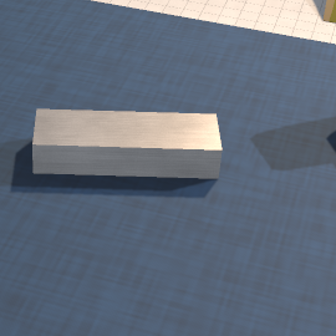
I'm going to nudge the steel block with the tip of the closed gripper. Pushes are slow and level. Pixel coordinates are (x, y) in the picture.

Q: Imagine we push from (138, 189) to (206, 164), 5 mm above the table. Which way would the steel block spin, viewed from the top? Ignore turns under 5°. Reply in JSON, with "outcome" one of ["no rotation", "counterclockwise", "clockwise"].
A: {"outcome": "counterclockwise"}

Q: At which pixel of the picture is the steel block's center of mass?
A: (125, 143)
